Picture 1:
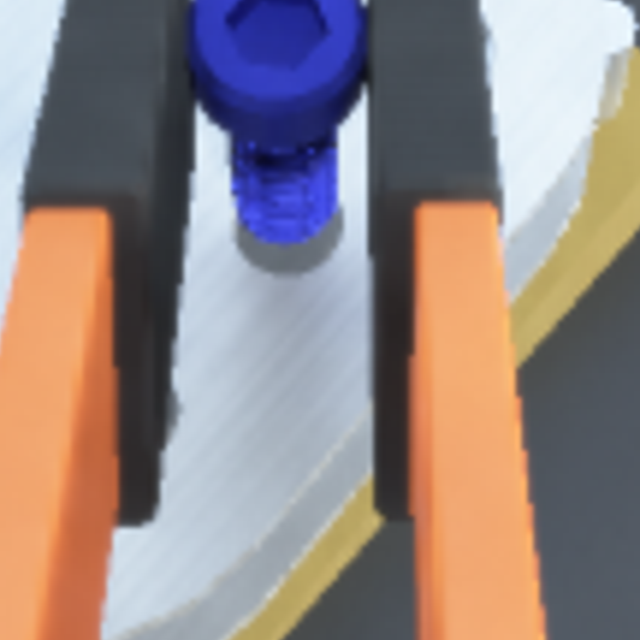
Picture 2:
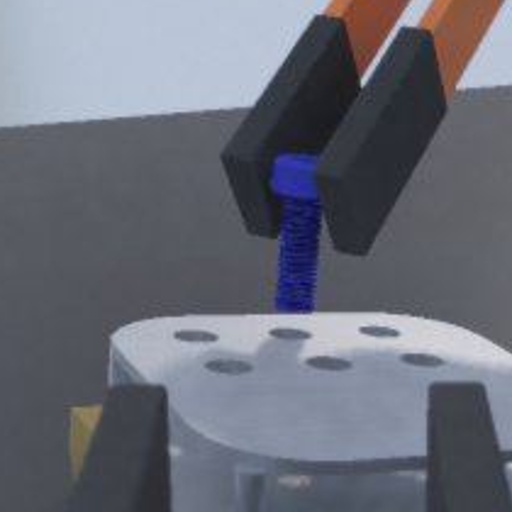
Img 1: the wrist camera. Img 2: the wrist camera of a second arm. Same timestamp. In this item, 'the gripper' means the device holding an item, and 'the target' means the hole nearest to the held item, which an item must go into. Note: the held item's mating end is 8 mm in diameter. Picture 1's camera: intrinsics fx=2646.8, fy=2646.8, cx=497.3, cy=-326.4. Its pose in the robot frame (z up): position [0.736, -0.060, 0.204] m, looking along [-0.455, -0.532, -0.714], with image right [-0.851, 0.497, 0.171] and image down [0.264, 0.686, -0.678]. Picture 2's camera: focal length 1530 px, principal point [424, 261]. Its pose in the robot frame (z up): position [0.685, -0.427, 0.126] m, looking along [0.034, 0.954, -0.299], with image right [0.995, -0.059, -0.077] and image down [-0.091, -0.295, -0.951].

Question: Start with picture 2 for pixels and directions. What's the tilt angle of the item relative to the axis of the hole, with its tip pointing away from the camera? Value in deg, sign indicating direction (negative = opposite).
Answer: 0

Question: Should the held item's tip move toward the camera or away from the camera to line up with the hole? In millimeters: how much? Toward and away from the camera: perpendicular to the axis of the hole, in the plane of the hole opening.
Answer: 0 mm

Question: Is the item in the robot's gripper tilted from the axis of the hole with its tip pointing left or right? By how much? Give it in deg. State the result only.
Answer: 0 degrees
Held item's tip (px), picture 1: [285, 197]
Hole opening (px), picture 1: [288, 222]
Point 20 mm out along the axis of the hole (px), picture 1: [283, 113]
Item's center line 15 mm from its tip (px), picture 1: [281, 113]
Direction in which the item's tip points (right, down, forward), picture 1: [-0.05, 0.56, 0.83]
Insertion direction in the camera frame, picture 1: [-0.05, 0.56, 0.83]
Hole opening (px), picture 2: [290, 334]
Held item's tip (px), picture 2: [293, 308]
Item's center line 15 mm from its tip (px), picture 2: [300, 232]
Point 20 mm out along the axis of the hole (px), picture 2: [299, 233]
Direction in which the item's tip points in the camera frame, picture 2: [-0.11, 0.97, 0.21]
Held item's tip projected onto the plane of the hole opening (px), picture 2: [291, 334]
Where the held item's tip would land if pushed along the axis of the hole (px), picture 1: [286, 223]
